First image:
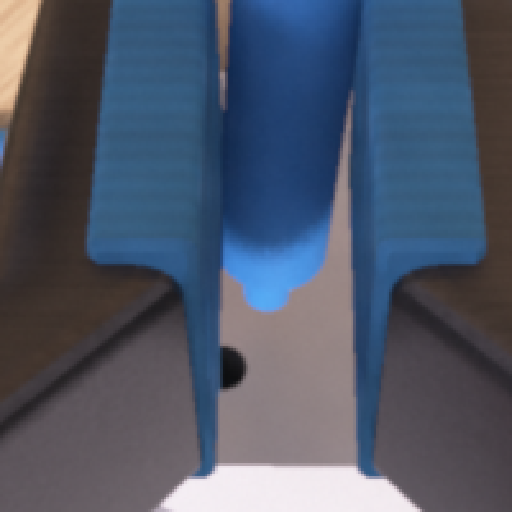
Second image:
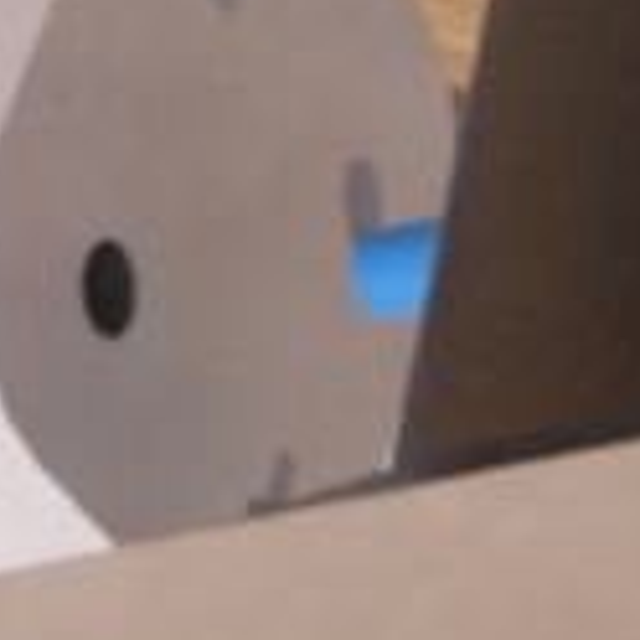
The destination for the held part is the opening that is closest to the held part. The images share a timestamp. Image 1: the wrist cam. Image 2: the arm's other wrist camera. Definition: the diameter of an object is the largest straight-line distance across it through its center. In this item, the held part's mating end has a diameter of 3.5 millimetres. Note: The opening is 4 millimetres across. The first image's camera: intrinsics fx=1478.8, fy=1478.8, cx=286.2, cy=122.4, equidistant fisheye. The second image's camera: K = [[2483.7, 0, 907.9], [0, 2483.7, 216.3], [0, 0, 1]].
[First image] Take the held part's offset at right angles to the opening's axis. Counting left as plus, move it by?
2.5 mm
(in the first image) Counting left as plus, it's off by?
-2.5 mm
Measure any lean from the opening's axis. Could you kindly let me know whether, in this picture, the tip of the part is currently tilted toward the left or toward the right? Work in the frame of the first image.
The tip is tilted toward the right.
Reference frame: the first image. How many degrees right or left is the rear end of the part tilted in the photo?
3° left.
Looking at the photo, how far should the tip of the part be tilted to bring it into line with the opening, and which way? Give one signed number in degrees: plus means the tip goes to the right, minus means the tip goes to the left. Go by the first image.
-3°
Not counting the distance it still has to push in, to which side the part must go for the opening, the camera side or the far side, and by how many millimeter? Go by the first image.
To the camera side, 2.4 mm.
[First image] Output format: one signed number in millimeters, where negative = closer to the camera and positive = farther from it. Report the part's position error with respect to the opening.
2.4
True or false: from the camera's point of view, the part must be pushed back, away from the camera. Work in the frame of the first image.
False
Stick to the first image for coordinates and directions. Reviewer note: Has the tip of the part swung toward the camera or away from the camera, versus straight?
The tip has swung 8° toward the camera.
